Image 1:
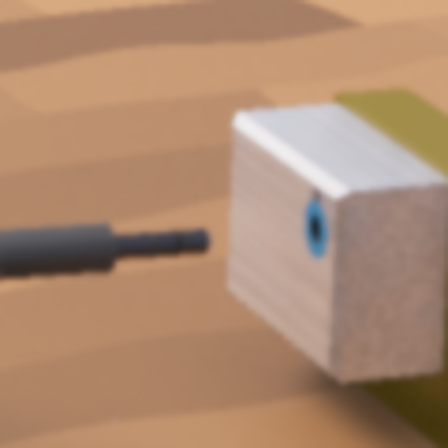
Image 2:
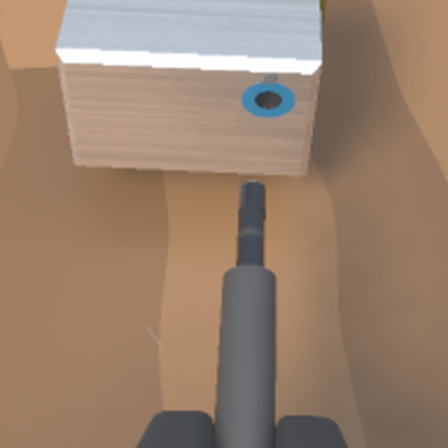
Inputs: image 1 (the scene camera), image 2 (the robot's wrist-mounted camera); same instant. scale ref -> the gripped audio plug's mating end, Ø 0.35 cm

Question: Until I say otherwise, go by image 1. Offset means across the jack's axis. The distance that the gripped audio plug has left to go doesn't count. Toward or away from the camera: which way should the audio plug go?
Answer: Toward the camera

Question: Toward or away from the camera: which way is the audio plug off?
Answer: Away from the camera
